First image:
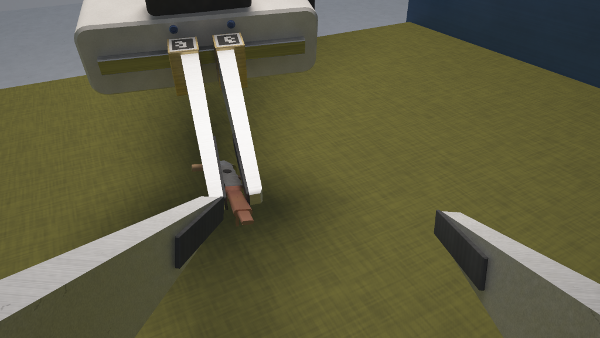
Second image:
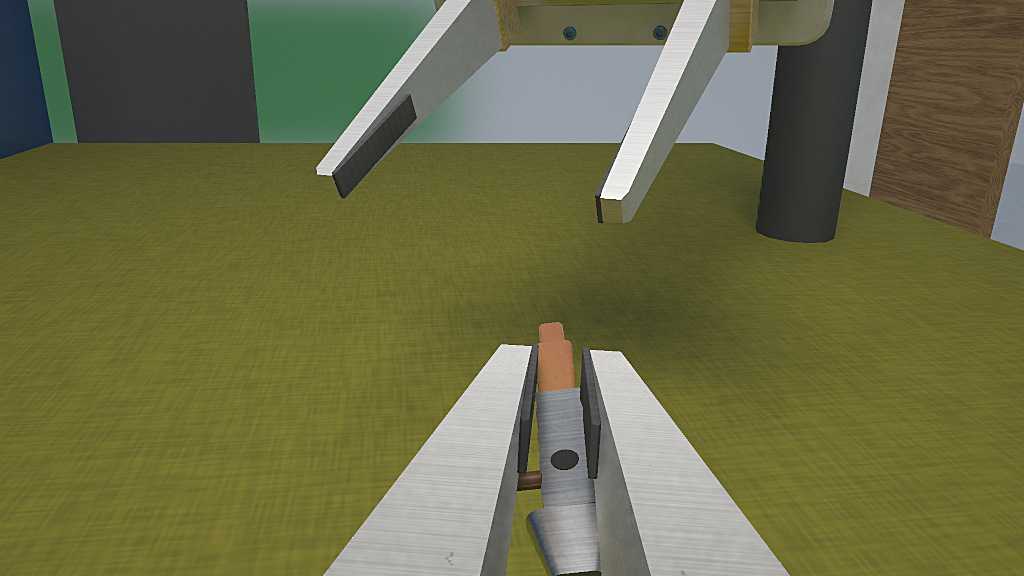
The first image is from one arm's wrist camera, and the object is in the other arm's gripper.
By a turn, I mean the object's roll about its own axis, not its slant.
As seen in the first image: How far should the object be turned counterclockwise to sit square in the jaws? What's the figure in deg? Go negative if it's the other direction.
9.1
